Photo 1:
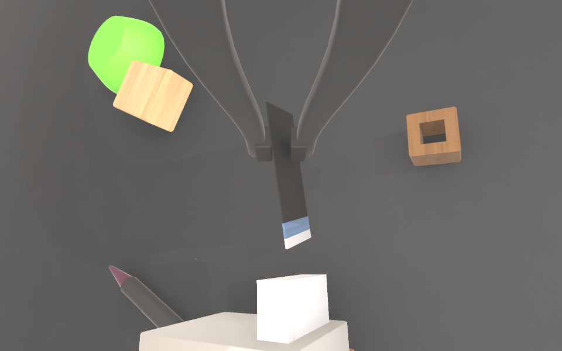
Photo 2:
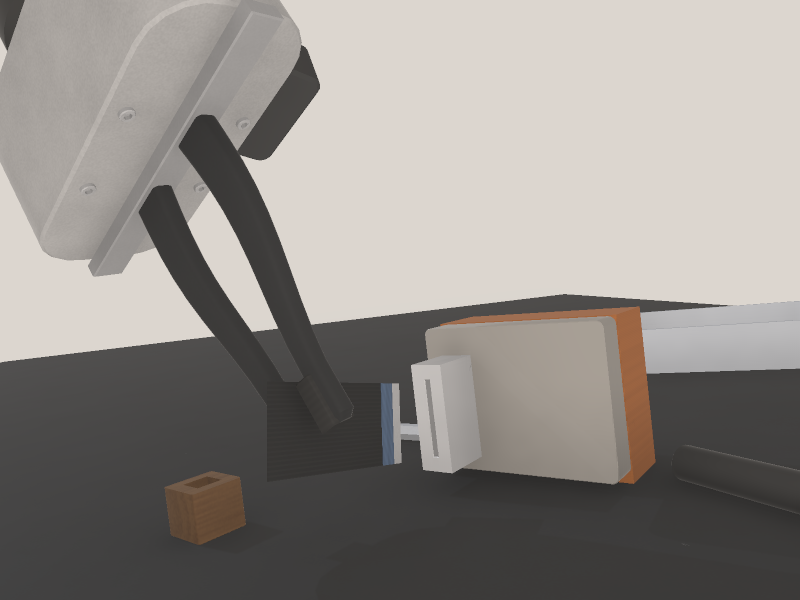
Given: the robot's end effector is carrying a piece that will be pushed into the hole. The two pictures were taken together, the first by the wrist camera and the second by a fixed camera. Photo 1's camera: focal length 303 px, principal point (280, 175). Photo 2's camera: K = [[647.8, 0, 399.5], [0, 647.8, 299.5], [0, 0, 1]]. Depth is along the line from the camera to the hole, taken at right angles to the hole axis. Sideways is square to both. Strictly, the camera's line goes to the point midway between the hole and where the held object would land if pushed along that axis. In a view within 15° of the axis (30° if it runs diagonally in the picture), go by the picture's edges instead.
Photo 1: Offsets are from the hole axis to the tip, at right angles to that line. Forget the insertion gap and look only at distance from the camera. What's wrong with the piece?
Too close to the camera.

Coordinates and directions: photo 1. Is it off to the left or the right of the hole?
right

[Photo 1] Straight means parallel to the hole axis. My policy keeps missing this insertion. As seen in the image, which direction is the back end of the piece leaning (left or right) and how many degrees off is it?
Left, 6 degrees

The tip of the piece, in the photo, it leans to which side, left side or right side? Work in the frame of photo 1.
right

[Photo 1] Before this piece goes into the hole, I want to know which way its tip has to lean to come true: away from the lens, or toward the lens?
Toward the lens

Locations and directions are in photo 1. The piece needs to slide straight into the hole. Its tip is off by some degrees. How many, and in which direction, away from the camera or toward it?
11 degrees, away from the camera.
